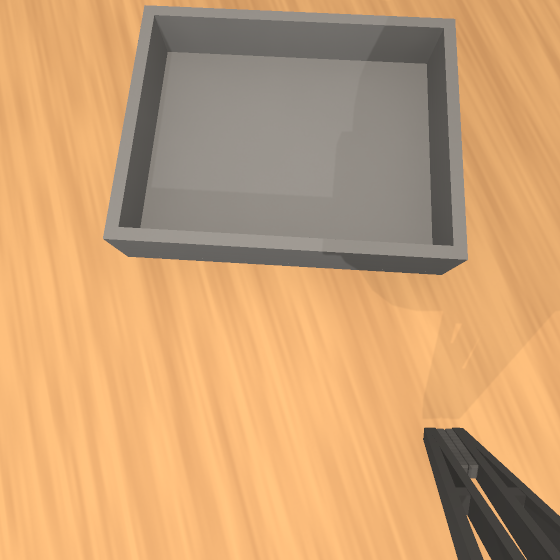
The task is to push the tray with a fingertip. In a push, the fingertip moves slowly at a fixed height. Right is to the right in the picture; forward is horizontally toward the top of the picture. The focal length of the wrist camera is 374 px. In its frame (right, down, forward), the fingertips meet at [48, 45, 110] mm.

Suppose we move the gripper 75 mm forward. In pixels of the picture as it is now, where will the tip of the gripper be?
[421, 198]

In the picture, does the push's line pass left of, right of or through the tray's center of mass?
Right of it

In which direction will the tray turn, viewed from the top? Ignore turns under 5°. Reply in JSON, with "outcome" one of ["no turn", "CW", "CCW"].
{"outcome": "CCW"}

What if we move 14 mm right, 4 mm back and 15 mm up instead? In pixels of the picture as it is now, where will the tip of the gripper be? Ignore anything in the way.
[526, 460]

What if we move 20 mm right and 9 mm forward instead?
[508, 402]

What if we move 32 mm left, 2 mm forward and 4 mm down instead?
[330, 425]
